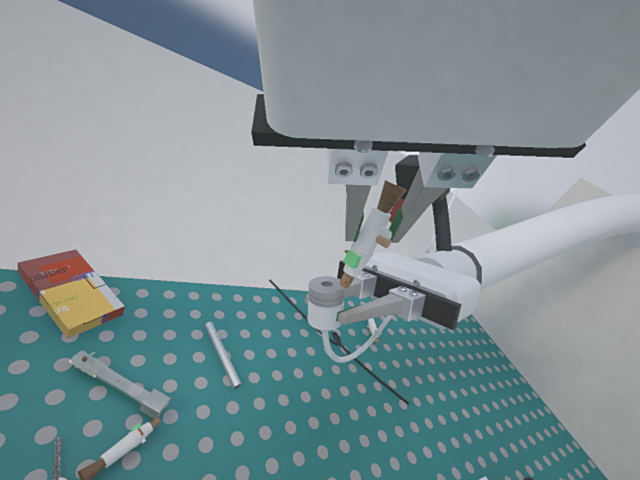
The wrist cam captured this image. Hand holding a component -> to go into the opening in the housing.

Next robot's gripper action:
Tilt the component's rear end 22 degrees left and 4 degrees to the near side, pivoting on its tip. Move the component 8.8 mm left and 8.7 mm to the far side. Then slide it straight in.
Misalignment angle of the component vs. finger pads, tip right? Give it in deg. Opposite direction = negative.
-22
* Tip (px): (343, 285)
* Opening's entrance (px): (326, 283)
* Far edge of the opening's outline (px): (327, 281)
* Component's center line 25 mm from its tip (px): (365, 243)
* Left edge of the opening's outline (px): (320, 283)
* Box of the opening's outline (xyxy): [320, 281, 332, 286]
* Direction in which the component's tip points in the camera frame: [-0.41, 0.87, 0.26]
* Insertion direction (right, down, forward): [-0.04, 0.95, 0.32]
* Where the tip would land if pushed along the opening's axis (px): (343, 292)
